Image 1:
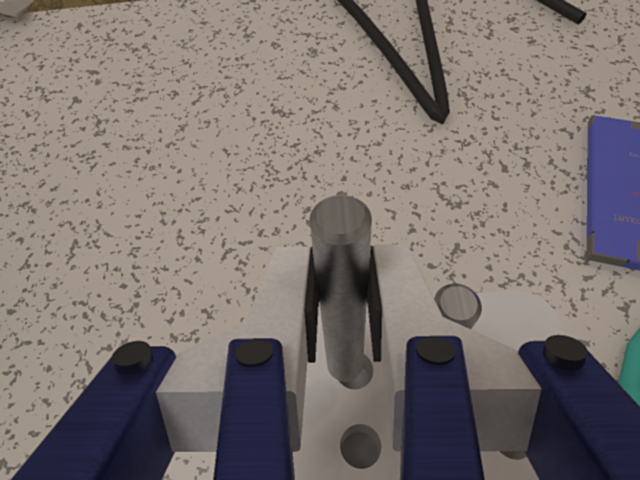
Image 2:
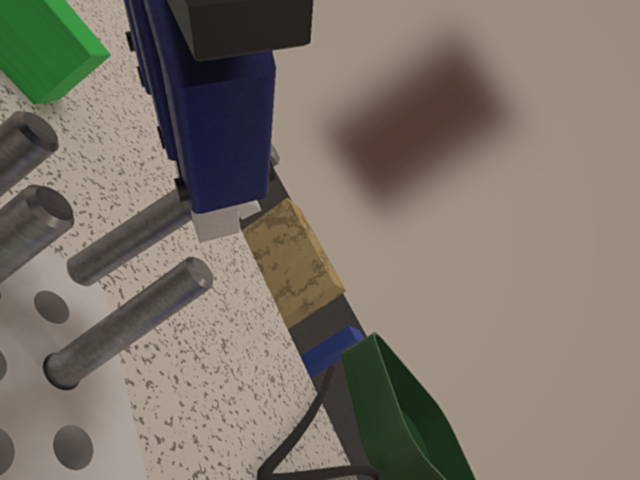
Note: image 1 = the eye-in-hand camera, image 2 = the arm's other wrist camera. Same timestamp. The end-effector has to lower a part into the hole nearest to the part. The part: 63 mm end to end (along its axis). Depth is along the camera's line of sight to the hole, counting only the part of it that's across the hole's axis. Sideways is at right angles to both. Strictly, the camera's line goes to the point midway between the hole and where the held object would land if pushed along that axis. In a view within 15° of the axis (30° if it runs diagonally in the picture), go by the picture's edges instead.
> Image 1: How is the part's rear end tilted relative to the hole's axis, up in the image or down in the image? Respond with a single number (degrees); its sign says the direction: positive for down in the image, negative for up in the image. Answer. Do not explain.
-5
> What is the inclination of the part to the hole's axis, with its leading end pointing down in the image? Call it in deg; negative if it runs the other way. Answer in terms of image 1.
5
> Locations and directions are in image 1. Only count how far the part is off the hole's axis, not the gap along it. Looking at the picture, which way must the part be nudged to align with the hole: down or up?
Up
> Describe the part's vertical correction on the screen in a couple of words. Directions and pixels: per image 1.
Move it up
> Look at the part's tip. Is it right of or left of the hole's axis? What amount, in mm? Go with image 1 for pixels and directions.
left, 2.5 mm
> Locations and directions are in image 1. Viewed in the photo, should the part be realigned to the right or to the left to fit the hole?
Right
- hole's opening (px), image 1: [354, 369]
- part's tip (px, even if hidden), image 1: [344, 365]
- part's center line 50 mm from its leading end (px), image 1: [341, 260]
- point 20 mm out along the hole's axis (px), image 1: [355, 349]
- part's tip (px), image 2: [76, 274]
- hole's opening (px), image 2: [52, 306]
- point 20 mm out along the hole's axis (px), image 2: [106, 266]
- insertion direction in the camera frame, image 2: [-0.81, 0.56, 0.17]
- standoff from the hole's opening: 11.8 mm
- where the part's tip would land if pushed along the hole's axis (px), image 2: [45, 297]
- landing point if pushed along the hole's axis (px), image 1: [345, 376]
